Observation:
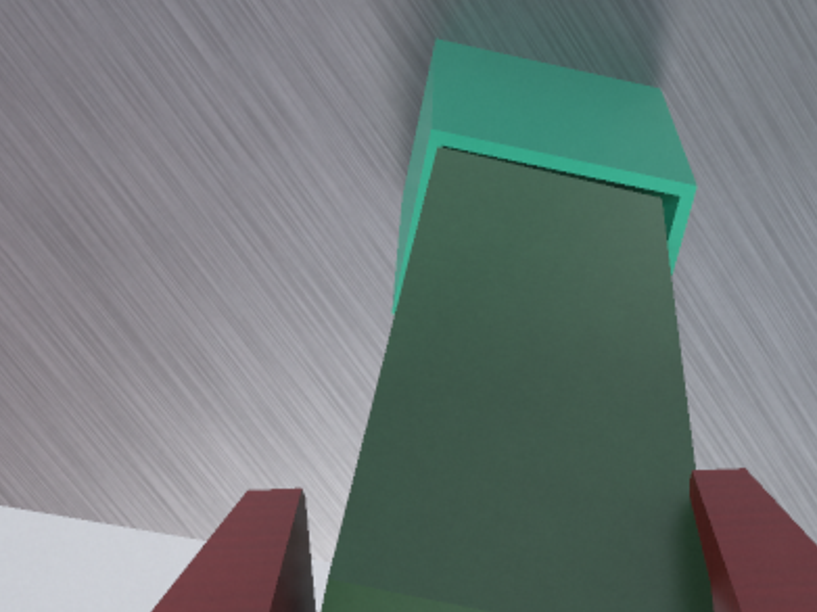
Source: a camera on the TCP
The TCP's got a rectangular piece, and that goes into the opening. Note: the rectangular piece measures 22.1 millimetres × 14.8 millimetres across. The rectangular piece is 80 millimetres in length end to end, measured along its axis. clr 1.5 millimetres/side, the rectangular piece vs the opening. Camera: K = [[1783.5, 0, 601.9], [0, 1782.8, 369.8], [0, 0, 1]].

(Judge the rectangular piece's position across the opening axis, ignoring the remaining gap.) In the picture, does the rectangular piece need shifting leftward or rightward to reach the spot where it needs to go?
It needs shifting rightward.
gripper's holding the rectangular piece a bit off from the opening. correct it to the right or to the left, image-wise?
to the right
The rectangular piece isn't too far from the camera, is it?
No, it isn't.
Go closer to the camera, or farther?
Farther.
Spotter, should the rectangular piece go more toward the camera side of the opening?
No
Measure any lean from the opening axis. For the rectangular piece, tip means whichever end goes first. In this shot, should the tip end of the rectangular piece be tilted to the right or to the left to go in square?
It should be tilted to the left.
